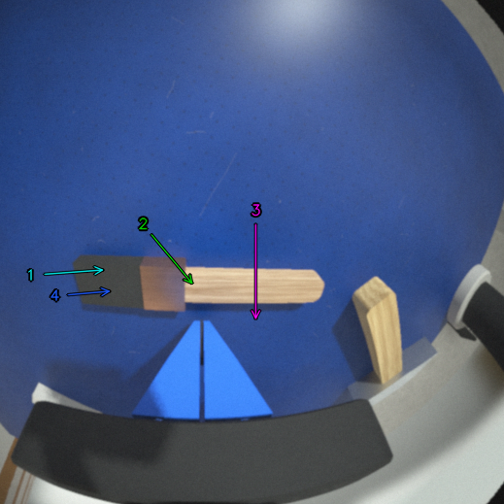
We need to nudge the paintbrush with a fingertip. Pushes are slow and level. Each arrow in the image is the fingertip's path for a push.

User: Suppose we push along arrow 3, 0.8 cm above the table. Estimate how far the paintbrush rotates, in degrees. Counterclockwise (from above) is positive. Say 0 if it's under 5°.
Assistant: -25
